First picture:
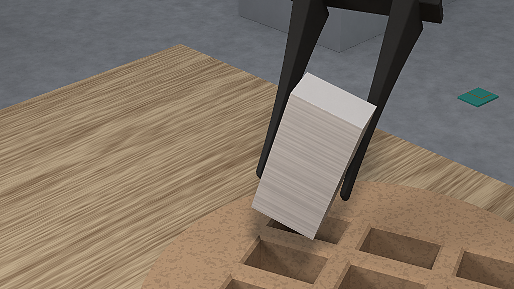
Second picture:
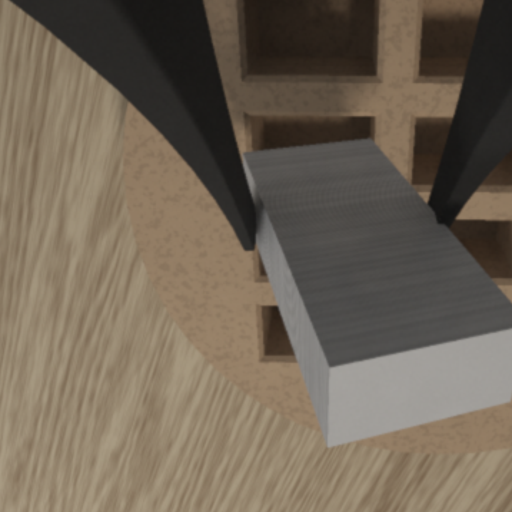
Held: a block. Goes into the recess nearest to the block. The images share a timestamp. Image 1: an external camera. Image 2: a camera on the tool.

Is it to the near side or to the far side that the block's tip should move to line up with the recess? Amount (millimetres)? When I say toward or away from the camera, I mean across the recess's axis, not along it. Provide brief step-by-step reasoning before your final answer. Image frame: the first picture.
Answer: The first picture: leading end at (289, 211), recess at (285, 258)
The second picture: leading end at (308, 176), recess at (313, 152)
Let g be the gap along the axis, d the offset away from the first picture's camera, and s the offset to the right in the first picture
s ≈ 1.4 mm
In the first picture it looks 27.1 mm out along the axis: 0.78 g + 0.63 d = 27.1
In the second picture it looks 7.7 mm out along the axis: 0.34 g - 0.82 d - 0.47 s = 7.7
Solving: g = 32.2 mm, d = 3.2 mm
Answer: Near side, 3.2 mm
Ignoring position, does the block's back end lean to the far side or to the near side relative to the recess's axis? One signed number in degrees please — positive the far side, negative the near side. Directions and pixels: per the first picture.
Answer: -13
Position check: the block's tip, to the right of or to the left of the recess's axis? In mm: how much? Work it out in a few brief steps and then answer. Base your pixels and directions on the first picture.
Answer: Leading end at (289, 211), recess at (285, 258)
Gap along the axis ≈ 32.4 mm
Pushed straight in, it lands at (288, 255)
Its miss has a component of 2.3 px right
Scale that way ≈ 1.66 px/mm
Offset = 2.3 / 1.66 = 1.4 mm
Answer: Right, 1.4 mm
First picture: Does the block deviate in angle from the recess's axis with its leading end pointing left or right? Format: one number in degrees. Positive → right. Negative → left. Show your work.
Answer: Leading end at (289, 211)
50 mm back along its center line: (312, 152)
If it were straight, that would be at (290, 137)
The difference has a component of 22.5 px right
At about 1.84 px/mm, that's 22.5 / 1.84 = 12.2 mm
Its back end leans asin(12.2 / 50) = 14° that way, so its leading end points left
Answer: -14
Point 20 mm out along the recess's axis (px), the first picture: (286, 232)
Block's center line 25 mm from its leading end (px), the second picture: (332, 217)
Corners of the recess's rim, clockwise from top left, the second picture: (249, 116), (375, 117), (373, 186), (253, 185)
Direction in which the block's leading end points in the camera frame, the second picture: [-0.30, -0.51, 0.81]
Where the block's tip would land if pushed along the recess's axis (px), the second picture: (313, 143)
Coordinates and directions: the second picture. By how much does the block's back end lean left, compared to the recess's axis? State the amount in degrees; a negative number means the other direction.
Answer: -19
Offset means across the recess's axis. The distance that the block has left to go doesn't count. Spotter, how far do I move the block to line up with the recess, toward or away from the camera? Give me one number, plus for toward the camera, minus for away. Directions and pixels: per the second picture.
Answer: -3.4 mm
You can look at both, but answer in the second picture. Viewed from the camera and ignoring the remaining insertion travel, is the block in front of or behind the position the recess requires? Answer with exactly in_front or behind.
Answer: in_front
